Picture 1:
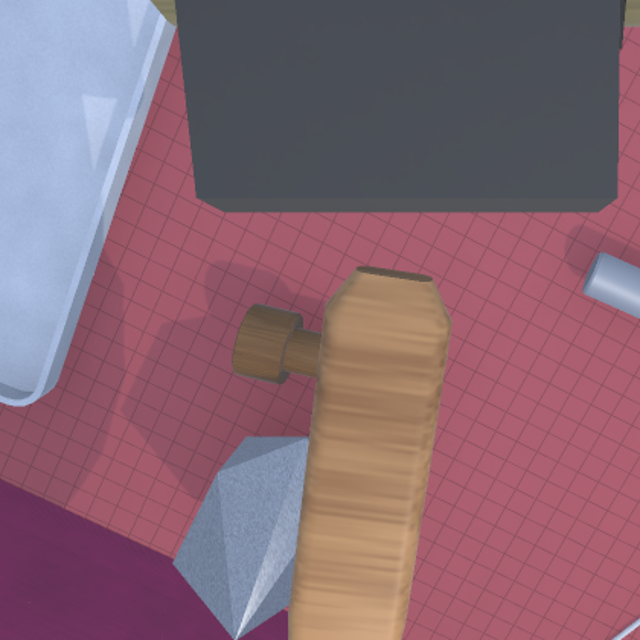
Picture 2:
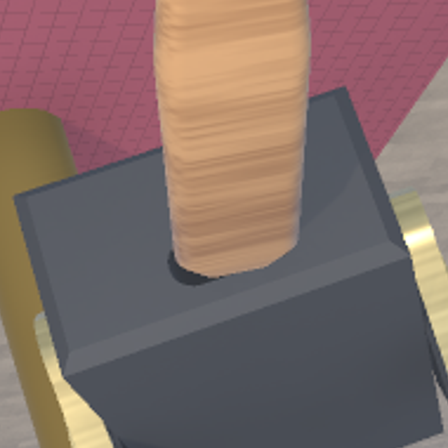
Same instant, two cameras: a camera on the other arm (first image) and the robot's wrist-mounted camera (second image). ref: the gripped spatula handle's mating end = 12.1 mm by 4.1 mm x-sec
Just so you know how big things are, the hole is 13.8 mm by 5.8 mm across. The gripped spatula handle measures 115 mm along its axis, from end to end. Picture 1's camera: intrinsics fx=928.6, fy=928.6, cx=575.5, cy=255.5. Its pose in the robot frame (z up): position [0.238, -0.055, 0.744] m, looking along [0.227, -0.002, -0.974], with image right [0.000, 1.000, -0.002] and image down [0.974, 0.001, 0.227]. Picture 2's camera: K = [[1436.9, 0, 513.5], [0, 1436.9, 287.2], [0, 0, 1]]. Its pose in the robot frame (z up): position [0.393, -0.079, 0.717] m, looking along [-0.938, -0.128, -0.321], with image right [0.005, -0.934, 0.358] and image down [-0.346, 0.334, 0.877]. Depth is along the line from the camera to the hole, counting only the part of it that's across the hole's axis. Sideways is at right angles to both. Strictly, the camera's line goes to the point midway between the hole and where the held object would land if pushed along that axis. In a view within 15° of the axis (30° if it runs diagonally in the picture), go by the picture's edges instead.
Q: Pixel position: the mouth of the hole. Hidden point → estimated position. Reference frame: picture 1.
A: (403, 200)

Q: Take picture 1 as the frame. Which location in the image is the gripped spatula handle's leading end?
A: (394, 273)

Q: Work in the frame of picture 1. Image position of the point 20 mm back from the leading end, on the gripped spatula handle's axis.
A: (368, 464)

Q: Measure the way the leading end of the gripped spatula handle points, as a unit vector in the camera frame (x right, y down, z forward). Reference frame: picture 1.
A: [0.18, -0.95, -0.24]

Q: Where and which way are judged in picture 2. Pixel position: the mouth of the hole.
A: (232, 247)

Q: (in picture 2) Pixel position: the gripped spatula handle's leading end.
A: (237, 261)

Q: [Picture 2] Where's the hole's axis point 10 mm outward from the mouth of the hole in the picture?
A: (213, 206)

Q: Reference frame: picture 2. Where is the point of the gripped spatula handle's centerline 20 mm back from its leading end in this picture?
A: (235, 161)

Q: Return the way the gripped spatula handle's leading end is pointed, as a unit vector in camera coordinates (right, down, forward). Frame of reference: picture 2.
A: [-0.16, 0.42, 0.89]

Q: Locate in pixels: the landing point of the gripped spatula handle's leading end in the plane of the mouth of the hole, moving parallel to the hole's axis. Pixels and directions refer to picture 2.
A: (248, 284)

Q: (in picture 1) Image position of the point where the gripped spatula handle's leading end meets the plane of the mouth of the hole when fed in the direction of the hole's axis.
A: (391, 210)

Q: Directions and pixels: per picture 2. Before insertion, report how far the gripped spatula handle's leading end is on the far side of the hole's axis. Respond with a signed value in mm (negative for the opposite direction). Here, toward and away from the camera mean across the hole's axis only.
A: -4.6

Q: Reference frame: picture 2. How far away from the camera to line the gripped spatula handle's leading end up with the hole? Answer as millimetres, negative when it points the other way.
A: 4.6

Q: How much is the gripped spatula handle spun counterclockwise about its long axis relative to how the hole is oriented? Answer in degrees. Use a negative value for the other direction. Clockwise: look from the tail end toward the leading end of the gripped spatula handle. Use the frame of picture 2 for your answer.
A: -3

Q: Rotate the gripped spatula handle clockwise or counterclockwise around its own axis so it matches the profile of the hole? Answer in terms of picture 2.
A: counterclockwise

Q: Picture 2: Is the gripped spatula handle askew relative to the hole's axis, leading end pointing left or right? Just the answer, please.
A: left
